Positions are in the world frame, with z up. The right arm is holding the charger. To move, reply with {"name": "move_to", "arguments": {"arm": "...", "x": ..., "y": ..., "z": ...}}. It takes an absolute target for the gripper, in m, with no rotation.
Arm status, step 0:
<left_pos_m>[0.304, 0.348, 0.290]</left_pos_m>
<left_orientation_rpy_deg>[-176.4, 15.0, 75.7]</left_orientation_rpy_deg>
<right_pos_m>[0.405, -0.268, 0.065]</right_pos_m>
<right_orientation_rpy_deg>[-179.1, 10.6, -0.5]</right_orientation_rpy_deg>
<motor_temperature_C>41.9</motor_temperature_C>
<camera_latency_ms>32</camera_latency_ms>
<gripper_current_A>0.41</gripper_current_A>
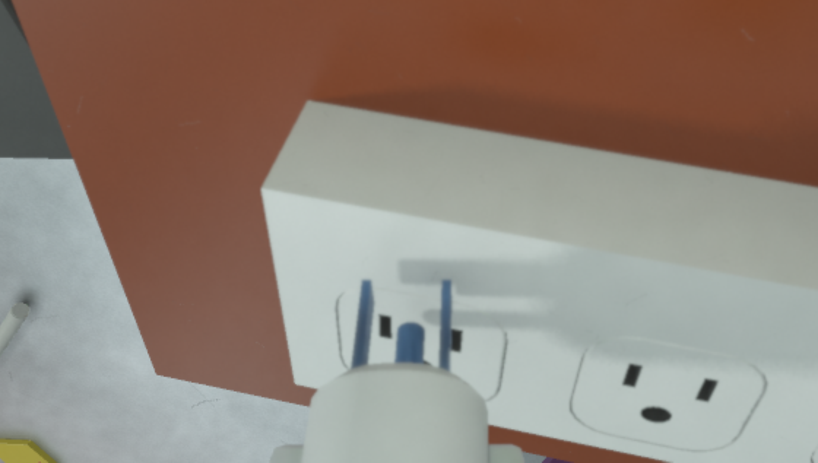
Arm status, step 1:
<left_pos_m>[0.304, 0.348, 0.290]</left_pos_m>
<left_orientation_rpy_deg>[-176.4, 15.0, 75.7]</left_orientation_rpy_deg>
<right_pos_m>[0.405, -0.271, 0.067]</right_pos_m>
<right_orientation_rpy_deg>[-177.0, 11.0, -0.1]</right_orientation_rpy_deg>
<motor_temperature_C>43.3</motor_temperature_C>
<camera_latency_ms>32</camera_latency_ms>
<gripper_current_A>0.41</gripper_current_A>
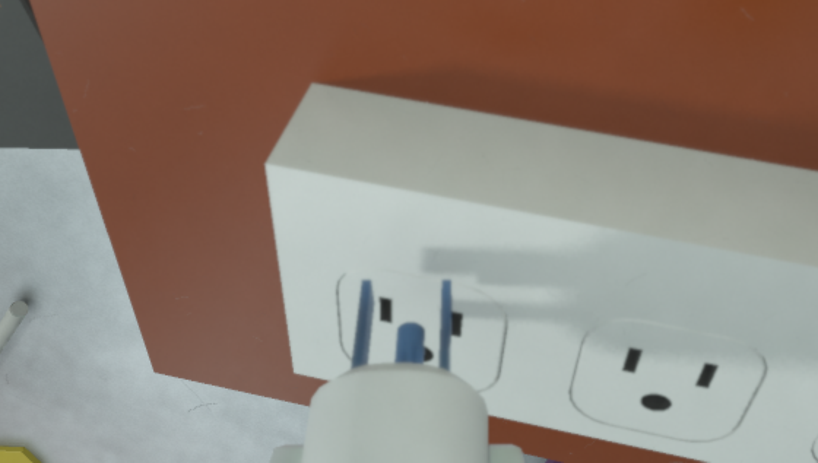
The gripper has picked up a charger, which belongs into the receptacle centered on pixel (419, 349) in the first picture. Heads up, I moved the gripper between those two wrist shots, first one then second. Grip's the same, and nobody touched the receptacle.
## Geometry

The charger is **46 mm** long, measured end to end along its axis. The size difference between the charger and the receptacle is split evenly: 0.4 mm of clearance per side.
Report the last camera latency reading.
32 ms
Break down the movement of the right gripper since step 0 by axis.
[0.000, -0.003, 0.002]
